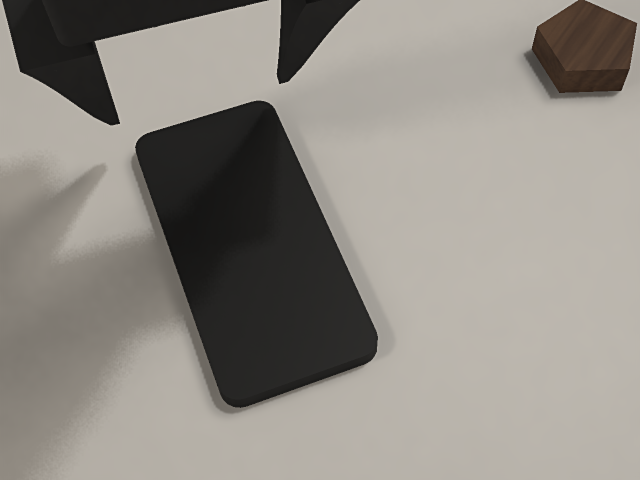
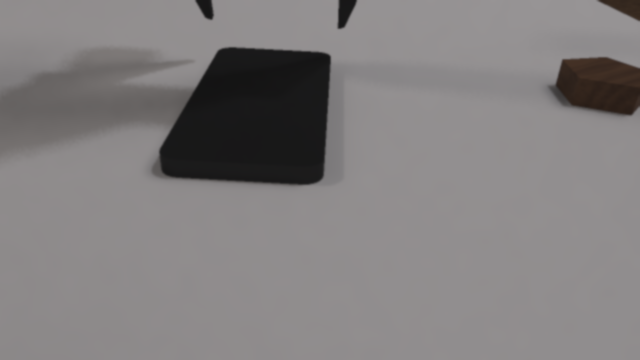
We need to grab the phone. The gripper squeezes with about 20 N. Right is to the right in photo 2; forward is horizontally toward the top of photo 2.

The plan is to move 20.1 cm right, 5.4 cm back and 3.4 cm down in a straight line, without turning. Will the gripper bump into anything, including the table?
Yes.
